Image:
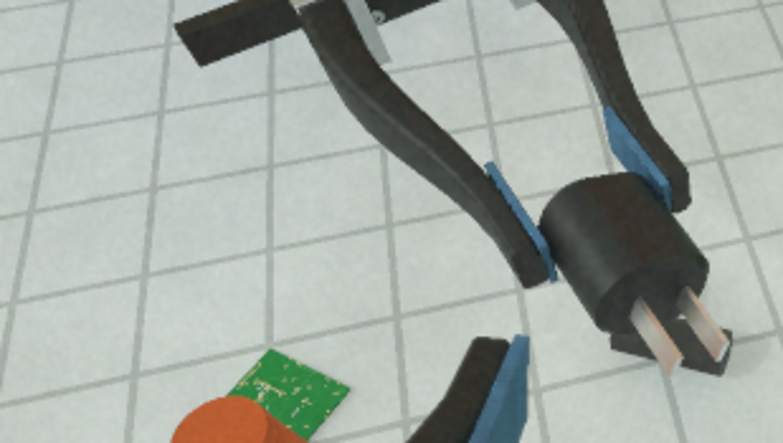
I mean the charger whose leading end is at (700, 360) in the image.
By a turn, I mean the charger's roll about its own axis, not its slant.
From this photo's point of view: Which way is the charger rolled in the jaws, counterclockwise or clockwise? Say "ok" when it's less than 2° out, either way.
clockwise
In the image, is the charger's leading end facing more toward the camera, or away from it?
toward
